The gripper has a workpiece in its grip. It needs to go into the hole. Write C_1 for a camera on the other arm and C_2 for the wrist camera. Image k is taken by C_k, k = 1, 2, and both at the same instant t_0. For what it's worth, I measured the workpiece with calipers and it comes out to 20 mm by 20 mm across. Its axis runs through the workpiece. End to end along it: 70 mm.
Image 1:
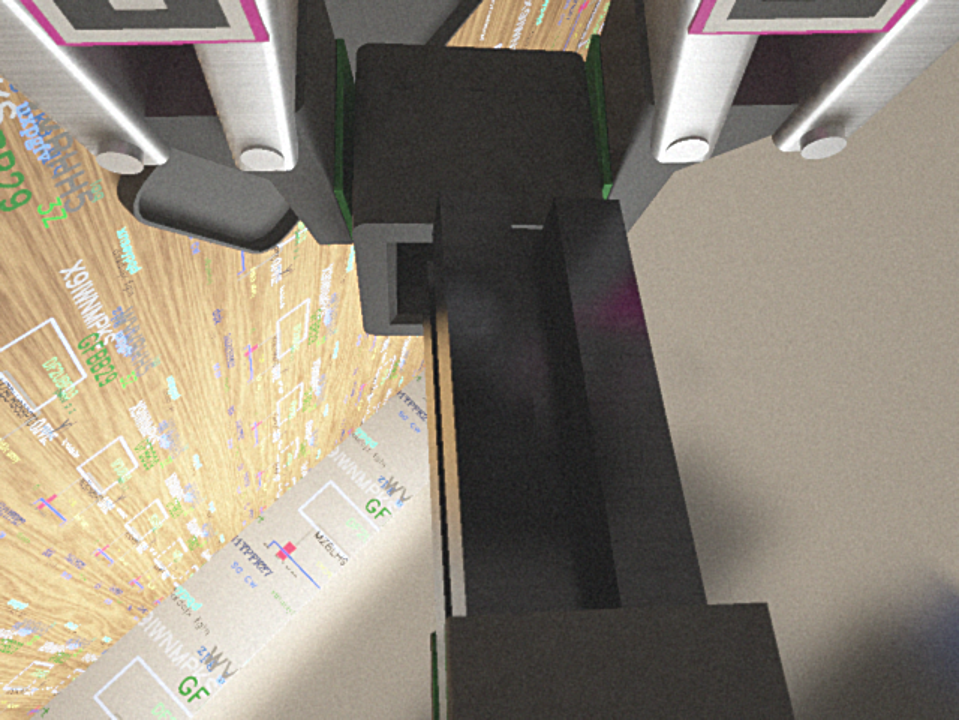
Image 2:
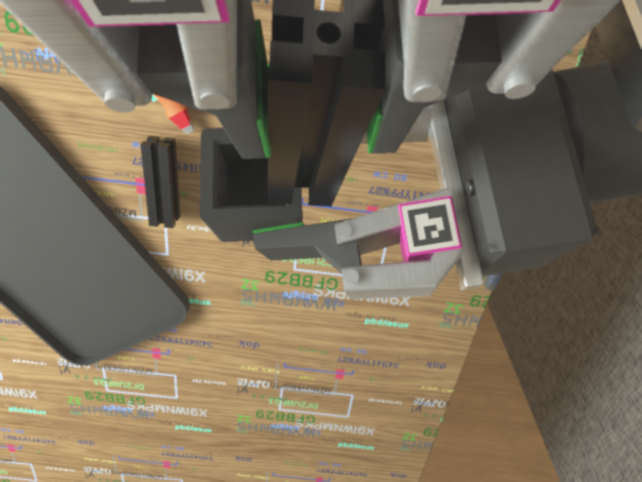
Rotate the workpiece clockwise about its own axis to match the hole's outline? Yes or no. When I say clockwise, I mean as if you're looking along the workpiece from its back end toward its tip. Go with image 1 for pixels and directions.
no
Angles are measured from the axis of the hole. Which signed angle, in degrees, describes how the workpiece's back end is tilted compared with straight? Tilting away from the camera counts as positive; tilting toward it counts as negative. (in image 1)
-6°
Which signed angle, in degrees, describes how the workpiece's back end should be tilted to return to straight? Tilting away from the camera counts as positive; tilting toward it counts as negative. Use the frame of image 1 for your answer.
+6°
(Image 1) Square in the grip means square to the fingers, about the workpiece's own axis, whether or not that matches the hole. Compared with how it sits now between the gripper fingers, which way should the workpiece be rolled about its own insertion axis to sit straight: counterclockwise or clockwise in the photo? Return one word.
counterclockwise
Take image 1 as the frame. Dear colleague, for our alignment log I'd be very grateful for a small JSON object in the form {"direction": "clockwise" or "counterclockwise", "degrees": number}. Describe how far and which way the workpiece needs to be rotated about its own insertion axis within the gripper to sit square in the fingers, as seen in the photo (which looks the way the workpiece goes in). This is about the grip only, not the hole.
{"direction": "counterclockwise", "degrees": 4}
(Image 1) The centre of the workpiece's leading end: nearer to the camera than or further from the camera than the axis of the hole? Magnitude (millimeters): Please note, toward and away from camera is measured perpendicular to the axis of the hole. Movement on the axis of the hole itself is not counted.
16.0 mm nearer
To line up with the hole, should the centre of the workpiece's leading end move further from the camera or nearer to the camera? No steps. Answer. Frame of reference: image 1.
further
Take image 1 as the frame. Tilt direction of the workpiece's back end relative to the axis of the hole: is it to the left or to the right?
right
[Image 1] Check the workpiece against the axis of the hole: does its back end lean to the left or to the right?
right
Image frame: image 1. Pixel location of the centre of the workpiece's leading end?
(512, 251)
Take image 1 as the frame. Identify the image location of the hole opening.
(472, 288)
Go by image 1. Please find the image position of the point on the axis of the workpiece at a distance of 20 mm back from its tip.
(530, 402)
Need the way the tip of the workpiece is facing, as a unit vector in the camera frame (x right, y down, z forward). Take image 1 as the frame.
[-0.08, -0.88, 0.47]
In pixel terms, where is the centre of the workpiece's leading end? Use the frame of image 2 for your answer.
(300, 174)
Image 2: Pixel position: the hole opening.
(250, 172)
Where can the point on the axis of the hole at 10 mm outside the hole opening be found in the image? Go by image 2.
(245, 160)
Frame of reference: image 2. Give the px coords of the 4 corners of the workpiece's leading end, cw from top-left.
(270, 143), (332, 147), (331, 206), (267, 203)
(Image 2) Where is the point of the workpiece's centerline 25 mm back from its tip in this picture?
(307, 141)
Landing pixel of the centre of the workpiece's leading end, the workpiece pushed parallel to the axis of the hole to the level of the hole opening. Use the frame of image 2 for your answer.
(301, 179)
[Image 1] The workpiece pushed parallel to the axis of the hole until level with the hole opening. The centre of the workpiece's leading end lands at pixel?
(510, 222)
